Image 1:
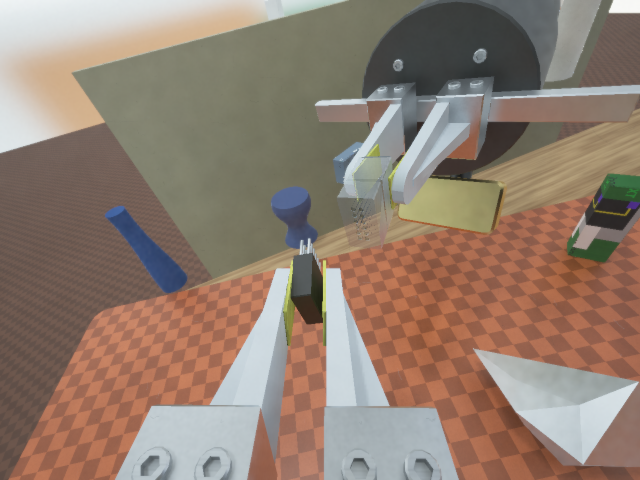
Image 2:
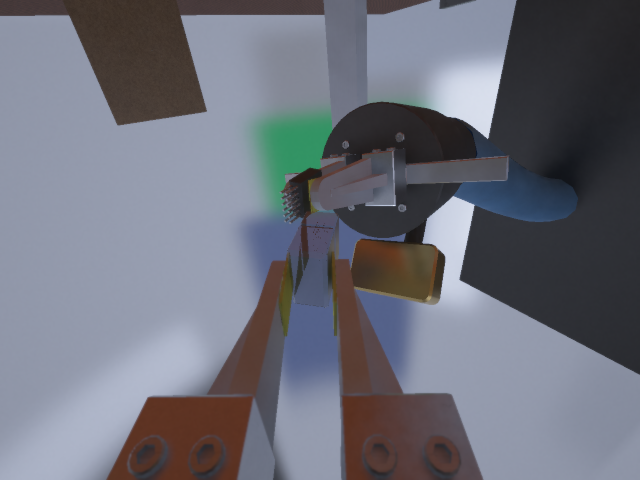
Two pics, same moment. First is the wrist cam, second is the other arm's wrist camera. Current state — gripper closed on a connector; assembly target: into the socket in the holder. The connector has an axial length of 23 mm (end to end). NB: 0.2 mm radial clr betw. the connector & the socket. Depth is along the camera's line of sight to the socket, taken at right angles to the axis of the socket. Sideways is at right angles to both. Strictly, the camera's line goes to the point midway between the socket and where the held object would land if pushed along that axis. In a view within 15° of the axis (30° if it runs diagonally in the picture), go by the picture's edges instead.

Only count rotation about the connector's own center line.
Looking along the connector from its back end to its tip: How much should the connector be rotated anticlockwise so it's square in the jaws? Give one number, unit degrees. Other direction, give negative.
-14

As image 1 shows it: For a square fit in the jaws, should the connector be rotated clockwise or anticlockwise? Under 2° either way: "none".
clockwise

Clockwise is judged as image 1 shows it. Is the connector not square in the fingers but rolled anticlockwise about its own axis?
yes

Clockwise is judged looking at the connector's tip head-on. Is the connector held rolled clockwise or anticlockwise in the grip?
clockwise
